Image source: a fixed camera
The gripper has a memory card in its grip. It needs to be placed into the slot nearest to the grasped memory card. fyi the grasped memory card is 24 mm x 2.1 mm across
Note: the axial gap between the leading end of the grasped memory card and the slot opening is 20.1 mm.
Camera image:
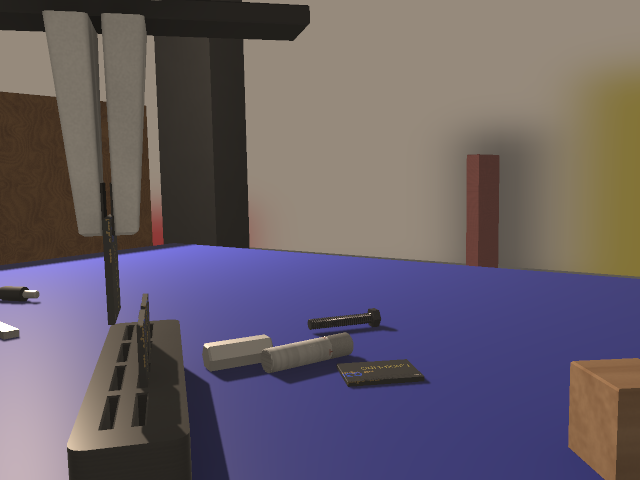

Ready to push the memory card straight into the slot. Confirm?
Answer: Yes. It's lined up and straight, so push it straight in.
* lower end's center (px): [114, 316]
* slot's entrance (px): [118, 377]
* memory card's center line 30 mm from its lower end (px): [109, 222]
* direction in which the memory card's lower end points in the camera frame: [0.02, 0.99, 0.11]
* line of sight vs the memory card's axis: 77.9°
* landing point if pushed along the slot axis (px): [118, 377]
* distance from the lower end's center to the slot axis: 0.1 mm
